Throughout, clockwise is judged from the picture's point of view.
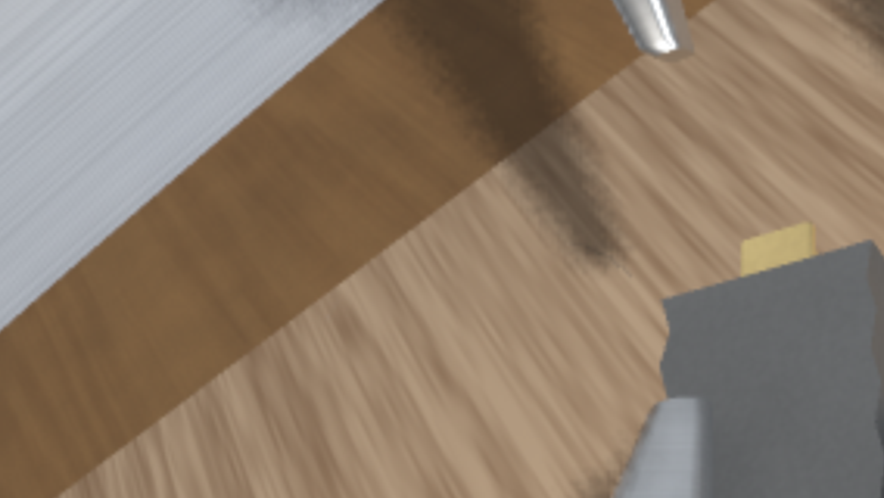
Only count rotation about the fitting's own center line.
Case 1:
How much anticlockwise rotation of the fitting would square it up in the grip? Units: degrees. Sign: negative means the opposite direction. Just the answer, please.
-28
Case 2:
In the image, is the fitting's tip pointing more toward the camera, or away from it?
Away
